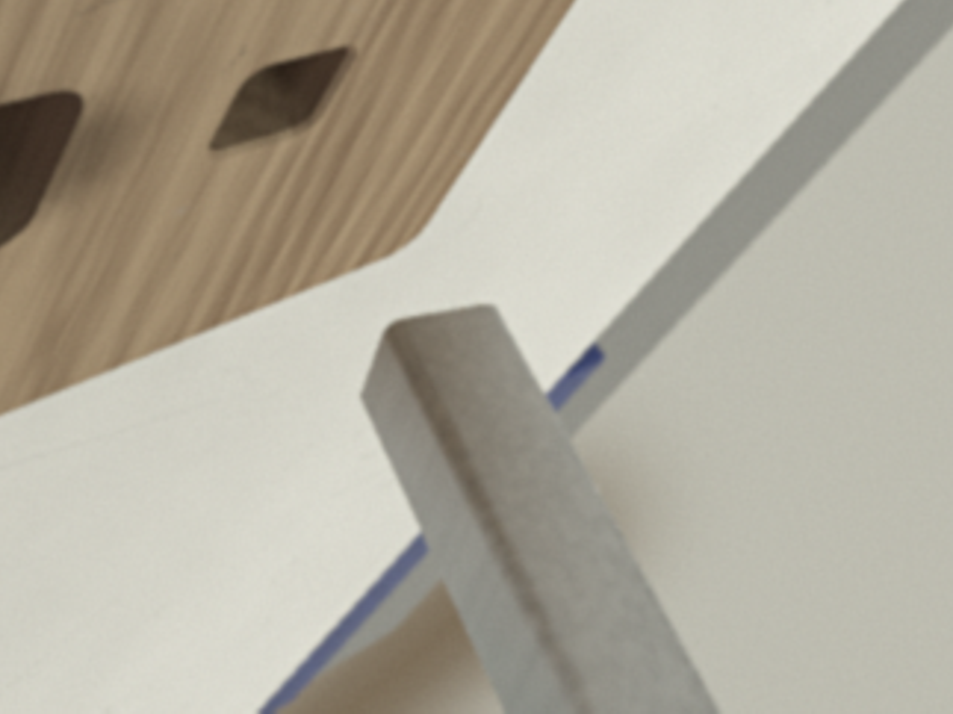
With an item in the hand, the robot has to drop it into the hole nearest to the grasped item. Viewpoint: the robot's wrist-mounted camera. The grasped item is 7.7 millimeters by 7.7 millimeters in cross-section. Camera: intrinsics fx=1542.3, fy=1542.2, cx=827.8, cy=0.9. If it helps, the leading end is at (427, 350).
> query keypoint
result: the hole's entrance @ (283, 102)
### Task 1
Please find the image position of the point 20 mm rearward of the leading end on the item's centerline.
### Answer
(566, 624)

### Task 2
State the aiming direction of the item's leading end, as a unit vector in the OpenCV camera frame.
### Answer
[-0.53, -0.62, 0.58]

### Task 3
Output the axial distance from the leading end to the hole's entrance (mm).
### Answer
18.2 mm

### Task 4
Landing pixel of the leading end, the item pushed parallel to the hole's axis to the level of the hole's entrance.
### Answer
(264, 138)

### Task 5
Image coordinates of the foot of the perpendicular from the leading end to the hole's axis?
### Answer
(450, 316)

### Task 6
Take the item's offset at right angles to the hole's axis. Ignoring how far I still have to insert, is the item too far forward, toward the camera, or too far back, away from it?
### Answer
It's too far back.

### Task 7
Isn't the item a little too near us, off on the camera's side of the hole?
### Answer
No

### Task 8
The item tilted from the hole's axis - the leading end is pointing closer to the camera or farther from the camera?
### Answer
farther

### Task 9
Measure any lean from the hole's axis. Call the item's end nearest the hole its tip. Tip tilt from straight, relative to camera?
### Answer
18° away from the camera.

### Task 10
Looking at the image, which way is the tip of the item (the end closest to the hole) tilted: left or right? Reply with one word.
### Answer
right

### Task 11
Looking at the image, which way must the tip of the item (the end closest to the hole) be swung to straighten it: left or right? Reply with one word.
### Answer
left

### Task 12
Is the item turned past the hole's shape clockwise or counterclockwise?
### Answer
counterclockwise

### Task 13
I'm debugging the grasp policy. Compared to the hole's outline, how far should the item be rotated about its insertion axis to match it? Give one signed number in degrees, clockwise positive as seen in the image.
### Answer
5°
